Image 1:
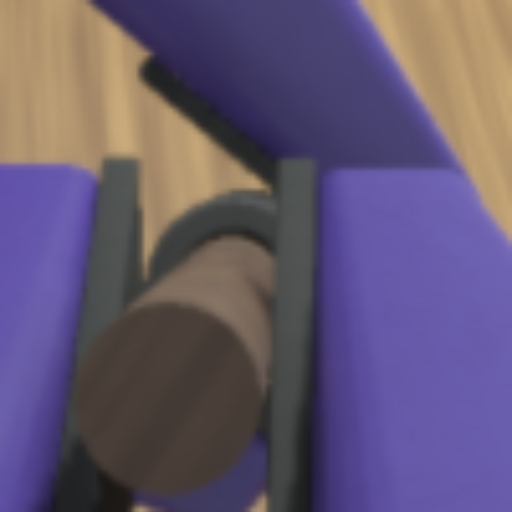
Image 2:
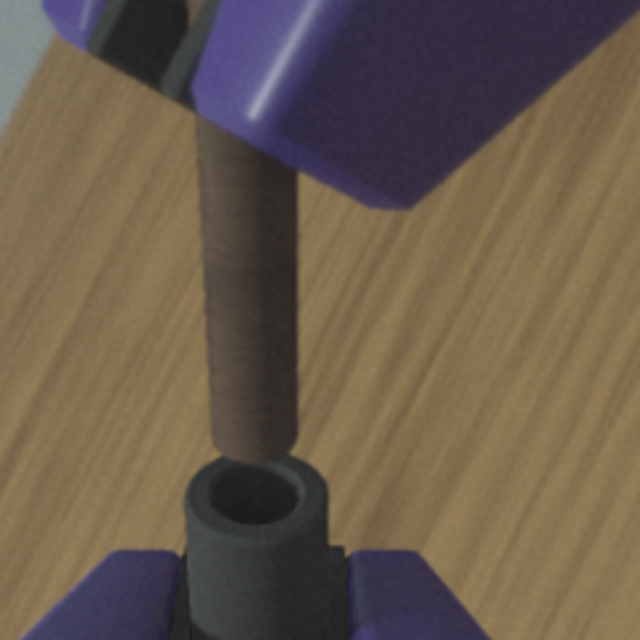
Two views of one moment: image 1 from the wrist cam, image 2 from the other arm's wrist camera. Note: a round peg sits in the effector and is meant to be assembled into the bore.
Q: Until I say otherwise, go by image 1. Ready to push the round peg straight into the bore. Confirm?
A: Yes. It's lined up and straight, so guide it straight in.
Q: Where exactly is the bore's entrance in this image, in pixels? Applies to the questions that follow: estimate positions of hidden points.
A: (233, 288)
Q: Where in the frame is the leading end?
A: (230, 293)
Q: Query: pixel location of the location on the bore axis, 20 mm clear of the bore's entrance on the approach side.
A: (218, 314)
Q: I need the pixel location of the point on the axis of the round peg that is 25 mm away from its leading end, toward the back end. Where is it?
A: (207, 331)
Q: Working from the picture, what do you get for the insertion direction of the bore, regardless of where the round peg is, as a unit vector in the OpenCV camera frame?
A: [0.01, 0.18, 0.98]
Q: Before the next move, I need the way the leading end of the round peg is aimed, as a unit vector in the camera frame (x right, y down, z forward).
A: [0.01, 0.18, 0.98]
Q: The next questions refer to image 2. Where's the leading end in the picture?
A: (255, 434)
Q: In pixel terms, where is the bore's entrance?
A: (256, 491)
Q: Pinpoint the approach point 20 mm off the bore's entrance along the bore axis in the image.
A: (249, 231)
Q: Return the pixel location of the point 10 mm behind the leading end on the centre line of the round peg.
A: (251, 305)
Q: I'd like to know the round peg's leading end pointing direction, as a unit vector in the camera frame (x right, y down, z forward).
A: [-0.01, 0.85, 0.53]
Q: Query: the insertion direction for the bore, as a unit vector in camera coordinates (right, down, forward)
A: [-0.01, 0.85, 0.53]
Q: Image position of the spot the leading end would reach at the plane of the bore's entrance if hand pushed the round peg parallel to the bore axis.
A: (256, 491)
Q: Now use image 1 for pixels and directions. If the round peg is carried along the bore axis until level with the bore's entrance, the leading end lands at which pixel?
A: (233, 288)
